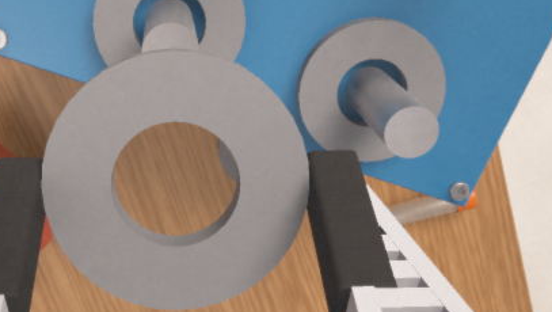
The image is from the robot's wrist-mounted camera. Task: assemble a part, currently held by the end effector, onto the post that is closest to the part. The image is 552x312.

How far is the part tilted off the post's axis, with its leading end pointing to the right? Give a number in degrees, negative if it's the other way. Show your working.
Leading end at (175, 176)
10 mm back along its center line: (175, 191)
If it were straight, that would be at (176, 198)
The difference has a component of 0.5 px to the left
At about 5.76 px/mm, that's 0.5 / 5.76 = 0.1 mm
Its rear end leans asin(0.1 / 10) = 1° that way, so its leading end points to the right
Final answer: 1
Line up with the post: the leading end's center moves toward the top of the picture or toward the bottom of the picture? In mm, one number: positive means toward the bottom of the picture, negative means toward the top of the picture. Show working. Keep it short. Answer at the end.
Leading end at (175, 176), post at (170, 51)
Gap along the axis ≈ 61.0 mm
Pushed straight on, it lands at (172, 89)
Its miss has a component of 38.0 px toward the bottom of the picture
Scale that way ≈ 3.67 px/mm
Offset = 38.0 / 3.67 = 10.4 mm
Final answer: -10.4
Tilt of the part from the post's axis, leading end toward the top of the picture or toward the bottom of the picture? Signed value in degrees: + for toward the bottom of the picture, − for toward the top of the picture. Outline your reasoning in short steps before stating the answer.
Leading end at (175, 176)
10 mm back along its center line: (175, 191)
If it were straight, that would be at (176, 198)
The difference has a component of 7.1 px toward the top of the picture
At about 5.28 px/mm, that's 7.1 / 5.28 = 1.3 mm
Its rear end leans asin(1.3 / 10) = 7° that way, so its leading end points toward the bottom of the picture
Final answer: 7
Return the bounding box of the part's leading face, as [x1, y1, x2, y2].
[47, 48, 303, 296]
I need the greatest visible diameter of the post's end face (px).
57
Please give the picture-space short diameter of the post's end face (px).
56
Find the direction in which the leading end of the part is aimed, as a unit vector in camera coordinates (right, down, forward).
[-0.01, -0.20, 0.98]
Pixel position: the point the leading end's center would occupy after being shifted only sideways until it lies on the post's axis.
(173, 124)
